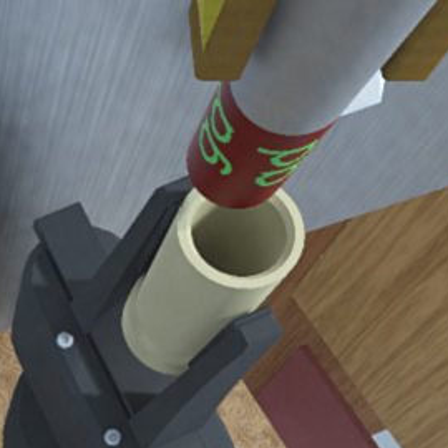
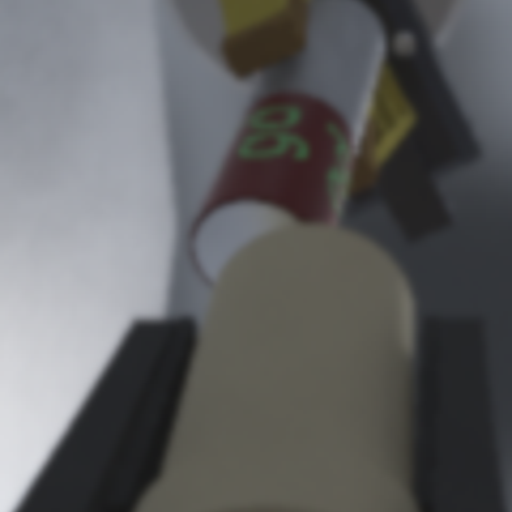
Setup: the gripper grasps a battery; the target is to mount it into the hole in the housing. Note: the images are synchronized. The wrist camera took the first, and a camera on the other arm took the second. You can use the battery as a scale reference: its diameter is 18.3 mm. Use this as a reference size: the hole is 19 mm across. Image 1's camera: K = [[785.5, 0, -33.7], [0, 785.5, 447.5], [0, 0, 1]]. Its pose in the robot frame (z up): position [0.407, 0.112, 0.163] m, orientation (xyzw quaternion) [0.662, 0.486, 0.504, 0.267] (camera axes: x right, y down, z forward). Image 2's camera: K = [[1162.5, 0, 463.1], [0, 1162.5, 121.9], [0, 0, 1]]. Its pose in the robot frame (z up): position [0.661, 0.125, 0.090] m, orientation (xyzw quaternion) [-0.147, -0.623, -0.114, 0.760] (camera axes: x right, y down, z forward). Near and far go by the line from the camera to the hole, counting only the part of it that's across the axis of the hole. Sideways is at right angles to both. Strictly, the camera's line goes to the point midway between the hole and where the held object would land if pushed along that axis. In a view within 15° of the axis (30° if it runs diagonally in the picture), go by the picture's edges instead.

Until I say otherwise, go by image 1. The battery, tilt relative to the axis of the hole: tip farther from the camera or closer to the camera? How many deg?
9° farther
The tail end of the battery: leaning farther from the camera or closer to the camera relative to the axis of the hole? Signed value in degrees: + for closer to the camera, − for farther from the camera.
9
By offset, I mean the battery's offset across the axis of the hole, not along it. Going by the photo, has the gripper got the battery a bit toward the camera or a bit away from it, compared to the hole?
A bit away from the camera, 3 mm.
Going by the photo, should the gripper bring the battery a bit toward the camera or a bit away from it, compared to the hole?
A bit toward the camera, 3 mm.
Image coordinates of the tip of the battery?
(236, 161)
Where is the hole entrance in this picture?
(240, 229)
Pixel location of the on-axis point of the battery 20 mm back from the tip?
(273, 104)
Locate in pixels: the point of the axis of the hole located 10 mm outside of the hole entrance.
(259, 202)
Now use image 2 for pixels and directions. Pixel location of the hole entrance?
(311, 311)
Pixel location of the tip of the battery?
(256, 254)
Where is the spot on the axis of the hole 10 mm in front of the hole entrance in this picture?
(317, 269)
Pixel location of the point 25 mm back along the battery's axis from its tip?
(291, 154)
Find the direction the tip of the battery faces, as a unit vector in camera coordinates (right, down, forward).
[-0.06, 0.50, -0.86]
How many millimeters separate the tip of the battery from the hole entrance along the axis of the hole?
12 mm
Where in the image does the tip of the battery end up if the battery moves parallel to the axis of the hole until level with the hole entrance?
(244, 305)
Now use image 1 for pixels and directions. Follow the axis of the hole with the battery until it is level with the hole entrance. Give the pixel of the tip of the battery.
(215, 197)
